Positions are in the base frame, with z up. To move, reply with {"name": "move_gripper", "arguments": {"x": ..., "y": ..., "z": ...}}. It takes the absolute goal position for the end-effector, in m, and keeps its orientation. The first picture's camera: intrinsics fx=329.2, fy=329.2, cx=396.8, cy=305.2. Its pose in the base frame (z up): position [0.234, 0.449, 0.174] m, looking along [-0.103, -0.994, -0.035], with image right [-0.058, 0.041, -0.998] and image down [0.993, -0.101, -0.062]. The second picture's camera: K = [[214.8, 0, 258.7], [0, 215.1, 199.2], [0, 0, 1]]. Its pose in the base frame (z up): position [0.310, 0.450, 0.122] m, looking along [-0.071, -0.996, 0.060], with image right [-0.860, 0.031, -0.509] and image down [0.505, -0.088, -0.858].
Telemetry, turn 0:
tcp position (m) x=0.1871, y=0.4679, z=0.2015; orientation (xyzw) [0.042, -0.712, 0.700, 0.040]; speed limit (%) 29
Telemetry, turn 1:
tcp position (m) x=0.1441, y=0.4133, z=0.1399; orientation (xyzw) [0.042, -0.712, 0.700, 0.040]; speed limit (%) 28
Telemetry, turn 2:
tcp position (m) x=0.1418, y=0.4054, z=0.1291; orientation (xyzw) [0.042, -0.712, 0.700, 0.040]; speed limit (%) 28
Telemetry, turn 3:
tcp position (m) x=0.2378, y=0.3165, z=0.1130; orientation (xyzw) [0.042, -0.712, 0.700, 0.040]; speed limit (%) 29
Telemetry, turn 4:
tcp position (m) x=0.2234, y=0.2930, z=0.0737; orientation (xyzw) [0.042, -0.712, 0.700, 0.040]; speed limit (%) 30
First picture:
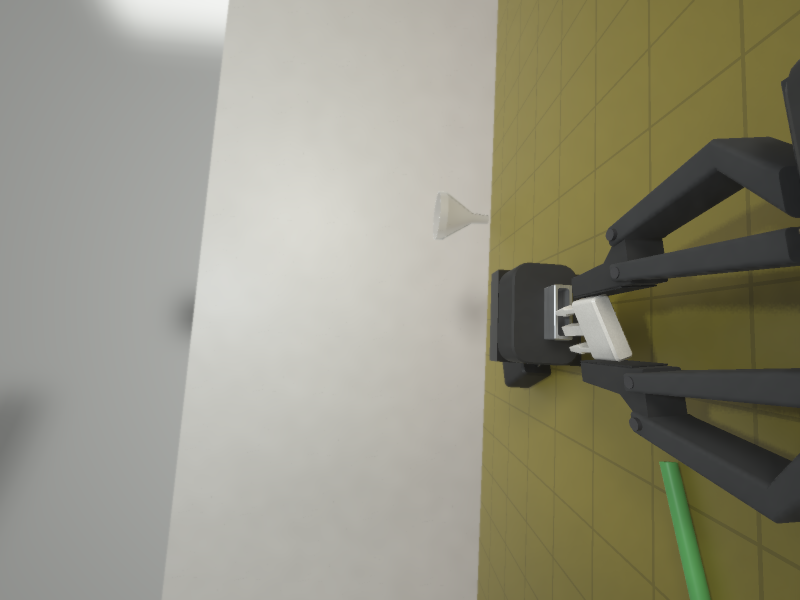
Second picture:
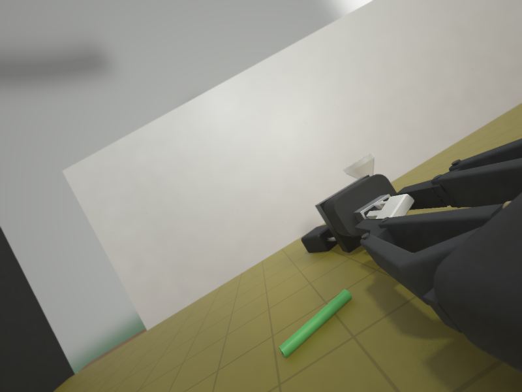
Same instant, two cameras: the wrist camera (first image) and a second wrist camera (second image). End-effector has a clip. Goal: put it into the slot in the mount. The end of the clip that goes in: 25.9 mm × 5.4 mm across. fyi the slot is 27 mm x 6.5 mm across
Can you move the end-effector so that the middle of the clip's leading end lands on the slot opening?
{"name": "move_gripper", "arguments": {"x": 0.2134, "y": 0.2919, "z": 0.0752}}

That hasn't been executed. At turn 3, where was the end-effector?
x=0.2378, y=0.3165, z=0.1130
